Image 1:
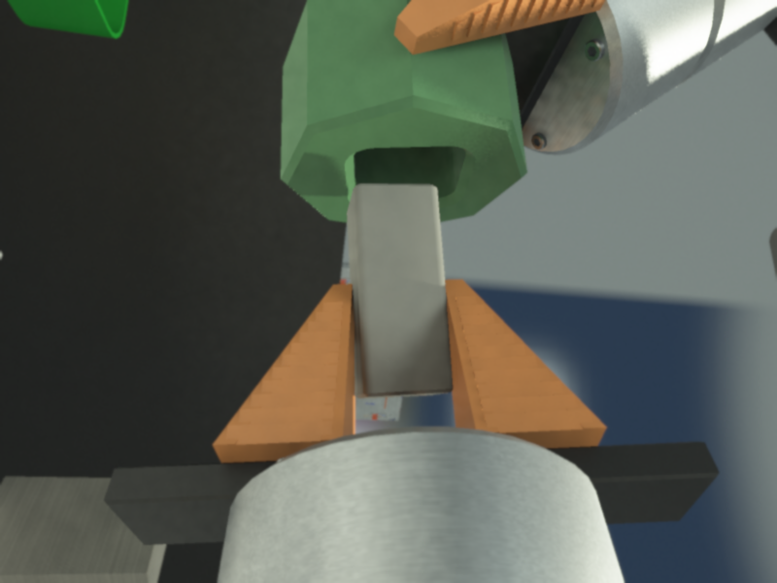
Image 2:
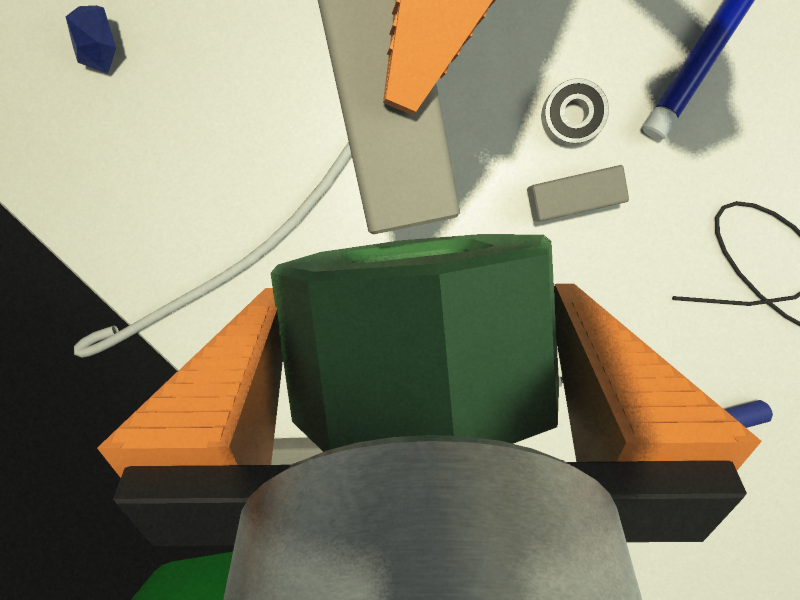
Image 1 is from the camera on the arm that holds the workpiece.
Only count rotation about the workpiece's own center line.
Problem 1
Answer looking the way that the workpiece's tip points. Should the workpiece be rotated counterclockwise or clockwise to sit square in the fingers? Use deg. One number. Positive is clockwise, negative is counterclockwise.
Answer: -9.9
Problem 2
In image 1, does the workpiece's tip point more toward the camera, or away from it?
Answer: away
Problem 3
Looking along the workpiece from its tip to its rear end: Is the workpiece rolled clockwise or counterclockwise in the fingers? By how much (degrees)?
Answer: 9.9° counterclockwise
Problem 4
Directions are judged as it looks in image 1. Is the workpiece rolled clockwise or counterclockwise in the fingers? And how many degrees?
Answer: 9.9° clockwise
